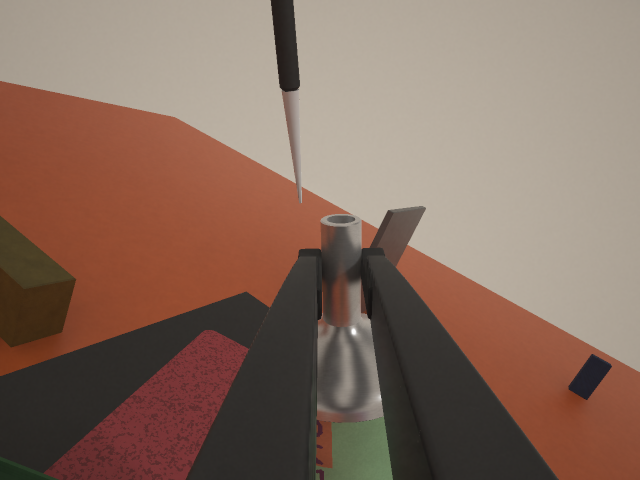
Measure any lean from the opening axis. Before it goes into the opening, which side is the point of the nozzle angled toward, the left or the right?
It's angled toward the right.
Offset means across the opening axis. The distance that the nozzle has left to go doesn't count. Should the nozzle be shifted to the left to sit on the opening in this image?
No
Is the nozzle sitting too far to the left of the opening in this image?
Yes
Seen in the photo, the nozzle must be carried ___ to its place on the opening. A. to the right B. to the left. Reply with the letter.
A
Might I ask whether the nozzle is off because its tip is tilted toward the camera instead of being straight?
No
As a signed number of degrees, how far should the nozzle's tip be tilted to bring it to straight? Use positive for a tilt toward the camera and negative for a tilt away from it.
+9.7°
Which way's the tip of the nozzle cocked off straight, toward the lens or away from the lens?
Away
